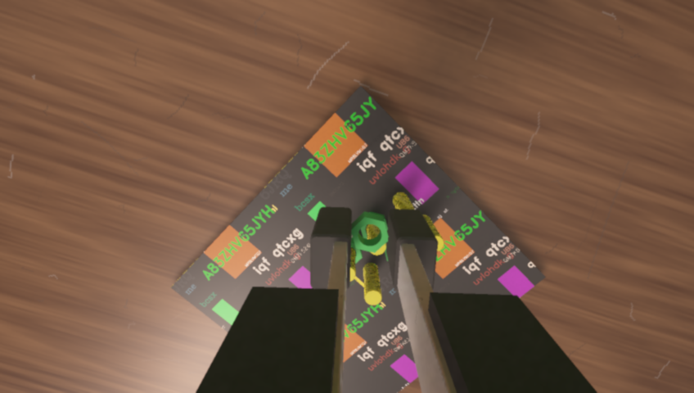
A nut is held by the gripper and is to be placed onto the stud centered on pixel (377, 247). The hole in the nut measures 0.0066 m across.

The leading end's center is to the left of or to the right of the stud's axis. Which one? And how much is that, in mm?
left, 2 mm

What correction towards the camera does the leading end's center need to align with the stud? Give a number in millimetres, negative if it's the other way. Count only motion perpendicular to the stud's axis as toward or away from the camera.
-10

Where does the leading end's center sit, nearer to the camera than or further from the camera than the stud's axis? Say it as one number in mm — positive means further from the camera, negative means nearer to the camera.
-10

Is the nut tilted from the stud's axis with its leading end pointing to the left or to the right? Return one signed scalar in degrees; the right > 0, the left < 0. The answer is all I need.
0

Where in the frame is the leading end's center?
(369, 228)

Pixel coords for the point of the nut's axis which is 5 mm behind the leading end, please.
(369, 235)

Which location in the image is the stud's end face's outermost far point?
(378, 255)

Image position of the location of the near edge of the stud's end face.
(375, 238)

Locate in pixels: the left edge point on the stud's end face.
(368, 248)

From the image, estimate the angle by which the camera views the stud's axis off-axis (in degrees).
24°

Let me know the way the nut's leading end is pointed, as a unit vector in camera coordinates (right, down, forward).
[0.02, -0.27, 0.96]

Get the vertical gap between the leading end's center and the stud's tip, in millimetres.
9 mm

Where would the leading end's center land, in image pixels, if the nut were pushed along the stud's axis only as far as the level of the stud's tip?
(367, 217)
